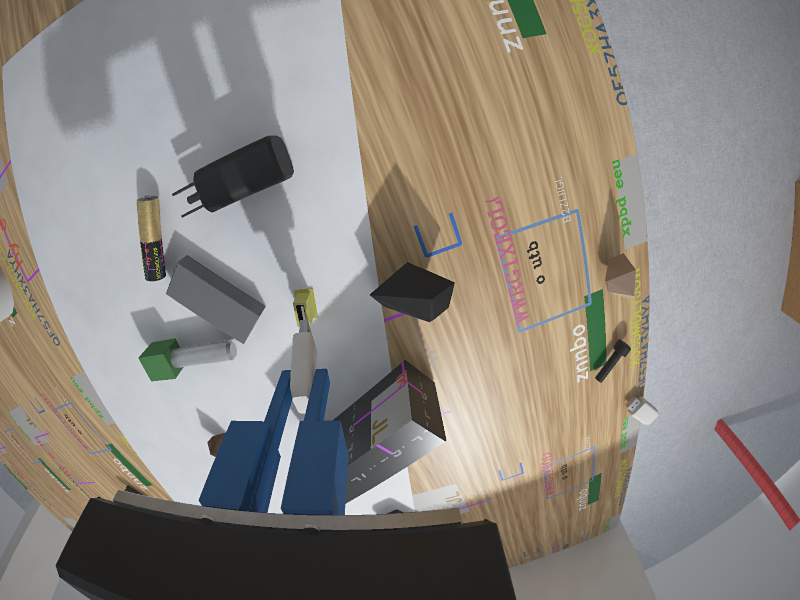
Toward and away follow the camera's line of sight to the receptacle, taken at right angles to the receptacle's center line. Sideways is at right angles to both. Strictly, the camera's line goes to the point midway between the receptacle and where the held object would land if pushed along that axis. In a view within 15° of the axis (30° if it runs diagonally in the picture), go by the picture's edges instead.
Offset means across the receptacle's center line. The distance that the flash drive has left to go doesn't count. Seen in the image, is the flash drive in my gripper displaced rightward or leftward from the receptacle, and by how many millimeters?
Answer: Rightward, 4.7 mm
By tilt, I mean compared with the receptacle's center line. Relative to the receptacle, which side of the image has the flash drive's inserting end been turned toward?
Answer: Left
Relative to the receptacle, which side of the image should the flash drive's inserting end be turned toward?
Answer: Right
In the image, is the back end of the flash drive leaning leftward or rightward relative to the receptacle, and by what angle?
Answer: Rightward, 12°
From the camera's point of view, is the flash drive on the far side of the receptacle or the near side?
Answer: The far side
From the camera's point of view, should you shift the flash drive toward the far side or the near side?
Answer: The near side
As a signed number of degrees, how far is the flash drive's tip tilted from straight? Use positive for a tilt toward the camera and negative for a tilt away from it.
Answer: +13°
